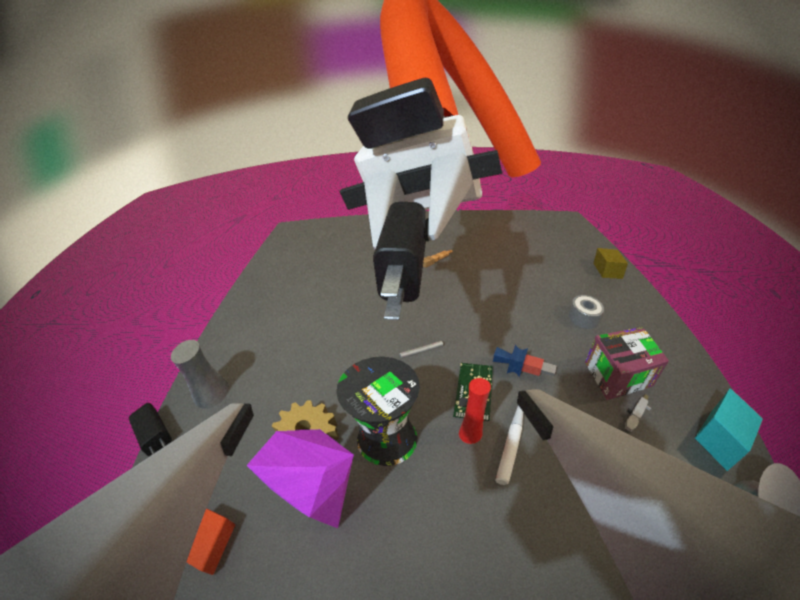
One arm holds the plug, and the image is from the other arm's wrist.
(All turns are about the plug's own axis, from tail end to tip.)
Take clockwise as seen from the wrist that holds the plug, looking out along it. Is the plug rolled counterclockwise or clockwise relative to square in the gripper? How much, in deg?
Counterclockwise, 15°
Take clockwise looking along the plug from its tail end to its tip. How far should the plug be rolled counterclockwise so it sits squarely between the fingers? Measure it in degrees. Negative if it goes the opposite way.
-15
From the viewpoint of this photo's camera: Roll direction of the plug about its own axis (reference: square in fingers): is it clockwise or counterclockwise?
Clockwise
